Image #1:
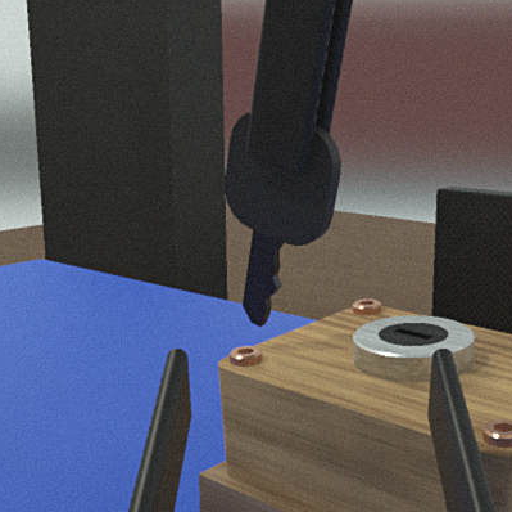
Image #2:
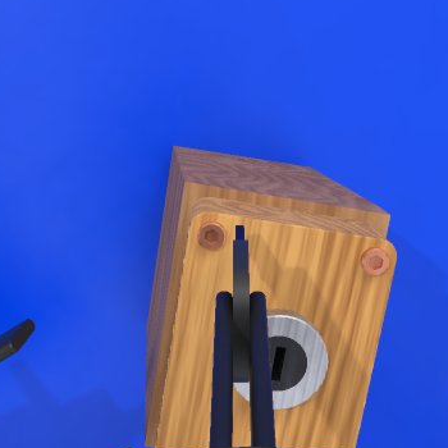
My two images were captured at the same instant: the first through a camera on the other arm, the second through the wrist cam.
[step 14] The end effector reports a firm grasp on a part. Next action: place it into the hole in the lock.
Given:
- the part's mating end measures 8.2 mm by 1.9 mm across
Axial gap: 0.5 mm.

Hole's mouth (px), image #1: (413, 334)
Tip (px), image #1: (258, 323)
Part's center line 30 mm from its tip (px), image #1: (278, 191)
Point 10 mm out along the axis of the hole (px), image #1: (412, 286)
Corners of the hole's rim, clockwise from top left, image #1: (392, 331), (399, 328), (434, 336), (427, 339)
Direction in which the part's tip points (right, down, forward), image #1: [-0.16, 0.87, 0.47]
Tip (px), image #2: (239, 235)
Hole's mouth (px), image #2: (278, 363)
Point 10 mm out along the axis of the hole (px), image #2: (282, 379)
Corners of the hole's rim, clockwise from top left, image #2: (276, 346), (286, 347), (279, 381), (270, 379)
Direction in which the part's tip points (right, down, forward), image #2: [0.00, -0.48, 0.88]
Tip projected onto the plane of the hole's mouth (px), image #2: (239, 234)
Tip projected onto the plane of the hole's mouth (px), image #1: (258, 325)
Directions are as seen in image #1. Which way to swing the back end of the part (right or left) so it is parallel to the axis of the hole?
Left
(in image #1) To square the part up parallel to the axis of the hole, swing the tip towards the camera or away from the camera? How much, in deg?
Towards, 10 degrees
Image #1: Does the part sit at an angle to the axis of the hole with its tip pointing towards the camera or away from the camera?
Away
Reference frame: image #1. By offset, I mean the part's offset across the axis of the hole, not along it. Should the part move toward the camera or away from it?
toward
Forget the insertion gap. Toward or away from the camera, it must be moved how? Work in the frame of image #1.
Toward the camera
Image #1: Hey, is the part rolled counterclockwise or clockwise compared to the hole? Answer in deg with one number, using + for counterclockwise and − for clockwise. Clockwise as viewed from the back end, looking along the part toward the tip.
10
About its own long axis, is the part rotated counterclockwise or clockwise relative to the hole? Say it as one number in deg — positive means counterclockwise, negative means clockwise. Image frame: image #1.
10
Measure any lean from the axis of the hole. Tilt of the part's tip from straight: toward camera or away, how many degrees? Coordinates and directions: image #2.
Toward, 14°
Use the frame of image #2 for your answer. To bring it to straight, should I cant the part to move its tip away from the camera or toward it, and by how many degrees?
Tip away from the camera, 14°
